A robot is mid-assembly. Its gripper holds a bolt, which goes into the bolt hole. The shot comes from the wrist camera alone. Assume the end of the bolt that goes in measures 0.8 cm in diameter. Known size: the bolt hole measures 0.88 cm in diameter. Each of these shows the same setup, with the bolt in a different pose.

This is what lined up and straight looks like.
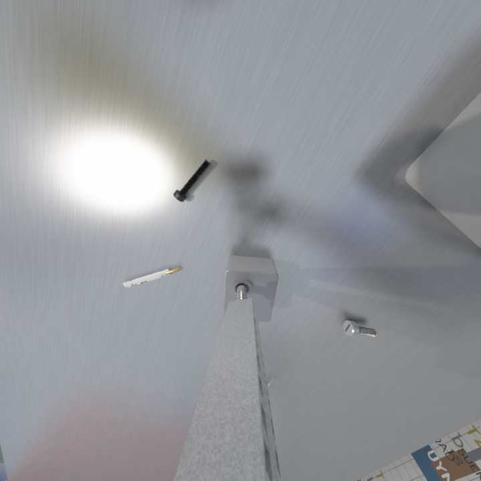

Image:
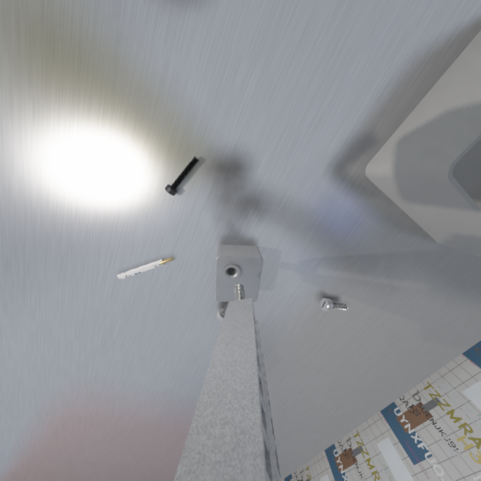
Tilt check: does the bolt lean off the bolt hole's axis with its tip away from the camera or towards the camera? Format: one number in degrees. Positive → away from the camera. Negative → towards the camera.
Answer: -3

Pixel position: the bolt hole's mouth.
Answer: (231,272)

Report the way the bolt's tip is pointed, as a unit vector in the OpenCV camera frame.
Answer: [-0.07, -0.43, 0.90]

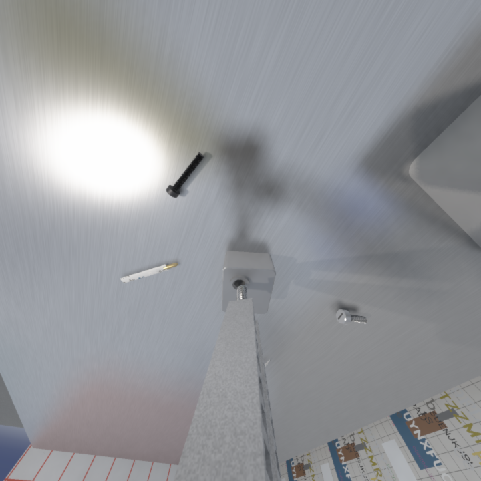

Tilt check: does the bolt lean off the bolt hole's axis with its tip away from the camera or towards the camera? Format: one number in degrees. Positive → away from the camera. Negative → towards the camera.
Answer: 6

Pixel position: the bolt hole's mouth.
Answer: (239,284)

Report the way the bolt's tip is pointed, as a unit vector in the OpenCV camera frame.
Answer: [0.02, -0.37, 0.93]

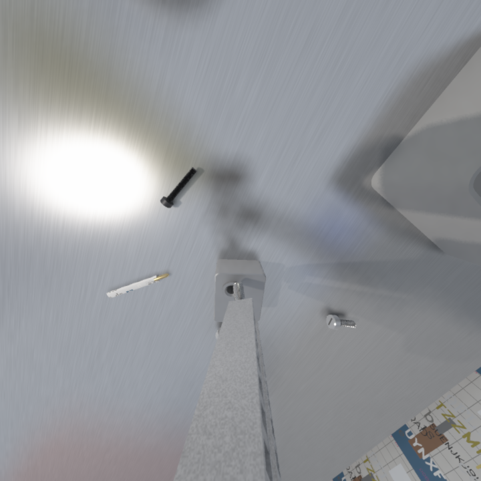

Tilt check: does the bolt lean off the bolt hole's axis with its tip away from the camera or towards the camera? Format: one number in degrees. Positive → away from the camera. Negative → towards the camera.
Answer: -9

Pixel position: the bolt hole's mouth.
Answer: (231,290)

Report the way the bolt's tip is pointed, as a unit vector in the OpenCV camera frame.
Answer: [-0.10, -0.49, 0.86]

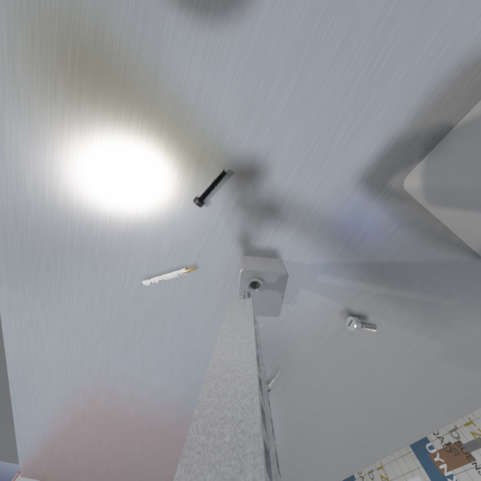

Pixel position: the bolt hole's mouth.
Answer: (255,286)

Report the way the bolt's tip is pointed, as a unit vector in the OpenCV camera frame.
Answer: [0.14, -0.19, 0.97]

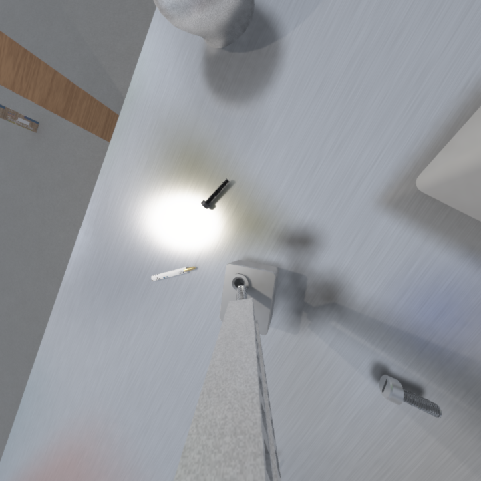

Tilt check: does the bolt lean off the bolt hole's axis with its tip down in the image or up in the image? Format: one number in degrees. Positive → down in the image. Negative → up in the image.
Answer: -22

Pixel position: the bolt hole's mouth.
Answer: (238,283)

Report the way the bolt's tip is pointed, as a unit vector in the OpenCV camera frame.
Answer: [0.02, -0.37, 0.93]

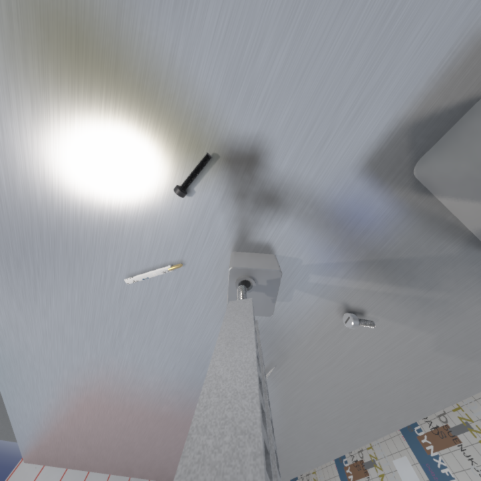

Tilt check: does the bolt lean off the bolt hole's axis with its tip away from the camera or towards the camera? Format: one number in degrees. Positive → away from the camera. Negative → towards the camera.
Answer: 3

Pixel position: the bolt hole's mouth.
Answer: (245,285)

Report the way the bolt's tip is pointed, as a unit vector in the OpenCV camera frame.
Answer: [0.02, -0.37, 0.93]

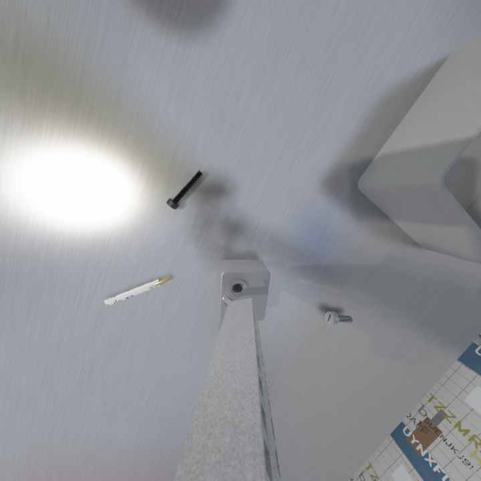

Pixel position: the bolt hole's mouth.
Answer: (238,289)

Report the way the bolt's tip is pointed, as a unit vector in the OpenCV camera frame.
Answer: [-0.46, -0.10, 0.88]
